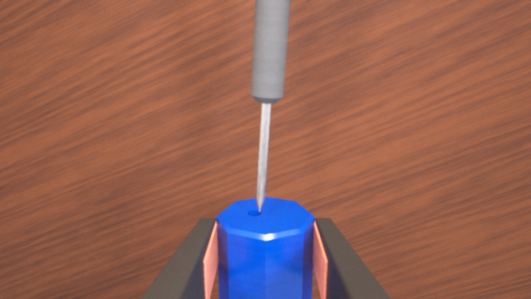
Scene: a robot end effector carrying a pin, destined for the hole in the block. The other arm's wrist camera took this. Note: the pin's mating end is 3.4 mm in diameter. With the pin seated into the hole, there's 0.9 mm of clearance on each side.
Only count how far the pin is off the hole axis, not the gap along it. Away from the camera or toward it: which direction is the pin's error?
Toward the camera.
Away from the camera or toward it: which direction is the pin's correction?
Away from the camera.
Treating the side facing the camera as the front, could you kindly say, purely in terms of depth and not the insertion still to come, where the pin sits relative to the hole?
In front of it
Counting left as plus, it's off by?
-2 mm
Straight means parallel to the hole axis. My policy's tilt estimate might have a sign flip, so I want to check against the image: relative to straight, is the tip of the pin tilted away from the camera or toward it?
The tip is tilted away from the camera.
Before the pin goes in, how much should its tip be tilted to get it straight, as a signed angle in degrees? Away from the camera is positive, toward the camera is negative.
-2°
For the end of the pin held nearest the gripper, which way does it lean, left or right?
right
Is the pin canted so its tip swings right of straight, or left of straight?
Left
